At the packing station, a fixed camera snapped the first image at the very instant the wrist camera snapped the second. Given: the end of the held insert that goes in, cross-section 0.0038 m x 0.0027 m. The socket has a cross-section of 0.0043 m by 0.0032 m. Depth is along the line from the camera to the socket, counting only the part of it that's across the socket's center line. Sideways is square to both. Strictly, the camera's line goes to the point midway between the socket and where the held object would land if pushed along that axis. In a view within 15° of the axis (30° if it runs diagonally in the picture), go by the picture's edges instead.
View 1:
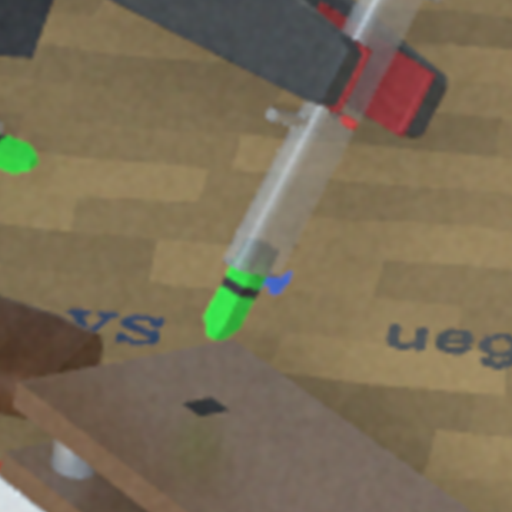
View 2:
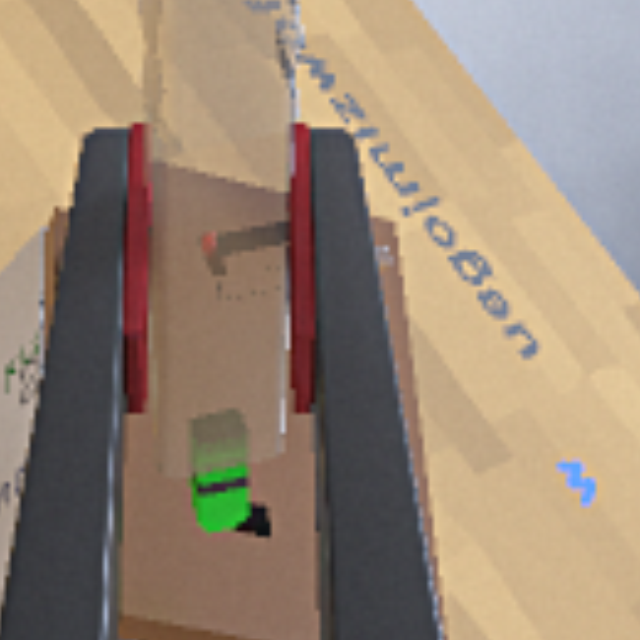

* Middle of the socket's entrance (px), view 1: [205, 406]
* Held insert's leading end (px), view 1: [214, 337]
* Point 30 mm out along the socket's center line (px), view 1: [259, 162]
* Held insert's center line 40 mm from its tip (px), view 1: [380, 18]
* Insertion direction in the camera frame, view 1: [-0.19, 0.91, 0.36]
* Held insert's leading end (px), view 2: [219, 524]
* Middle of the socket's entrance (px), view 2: [244, 517]
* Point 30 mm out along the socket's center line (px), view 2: [397, 275]
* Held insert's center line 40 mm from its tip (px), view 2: [219, 149]
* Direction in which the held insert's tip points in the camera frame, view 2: [0.00, 0.71, 0.70]
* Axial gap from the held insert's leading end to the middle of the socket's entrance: 5.0 mm
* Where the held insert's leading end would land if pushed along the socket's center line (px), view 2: [196, 561]
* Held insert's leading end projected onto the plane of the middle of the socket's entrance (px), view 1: [205, 377]
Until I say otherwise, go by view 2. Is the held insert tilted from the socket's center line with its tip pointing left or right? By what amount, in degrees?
Right, 19 degrees
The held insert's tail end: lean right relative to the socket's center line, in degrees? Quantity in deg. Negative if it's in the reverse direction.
-19
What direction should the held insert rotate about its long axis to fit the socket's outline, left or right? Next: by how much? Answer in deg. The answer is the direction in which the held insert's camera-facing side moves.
Unclear from this view: somewhere between 23 degrees left and 11 degrees right. A closer look or another angle would help.
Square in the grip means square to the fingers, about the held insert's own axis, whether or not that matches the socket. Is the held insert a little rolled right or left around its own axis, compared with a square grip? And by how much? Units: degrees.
Hard to tell from this view: somewhere between 1 degree right and 34 degrees right. I'd look again from closer, or from another side.
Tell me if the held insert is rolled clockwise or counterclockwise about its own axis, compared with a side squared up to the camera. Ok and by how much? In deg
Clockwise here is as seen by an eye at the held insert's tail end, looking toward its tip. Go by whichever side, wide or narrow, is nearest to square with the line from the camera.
Hard to tell from this view: probably between 6 degrees clockwise and 28 degrees counterclockwise. A closer look or another angle would help.
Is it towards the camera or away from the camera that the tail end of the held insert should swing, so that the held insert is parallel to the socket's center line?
Away
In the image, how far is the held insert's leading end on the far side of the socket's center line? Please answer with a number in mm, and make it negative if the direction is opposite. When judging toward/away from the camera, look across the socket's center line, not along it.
-6.9
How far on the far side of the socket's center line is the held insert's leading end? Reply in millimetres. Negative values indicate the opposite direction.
-6.9
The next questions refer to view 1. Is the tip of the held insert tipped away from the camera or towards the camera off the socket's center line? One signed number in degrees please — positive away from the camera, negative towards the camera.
-15
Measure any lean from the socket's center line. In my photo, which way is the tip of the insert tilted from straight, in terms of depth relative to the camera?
Toward the camera
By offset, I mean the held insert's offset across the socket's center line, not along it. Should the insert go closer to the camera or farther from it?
Closer
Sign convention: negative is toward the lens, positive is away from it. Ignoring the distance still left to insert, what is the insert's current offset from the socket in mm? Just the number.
7.0
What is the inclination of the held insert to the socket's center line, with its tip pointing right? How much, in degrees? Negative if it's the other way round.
-15
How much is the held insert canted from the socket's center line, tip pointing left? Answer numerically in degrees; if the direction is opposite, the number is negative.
15
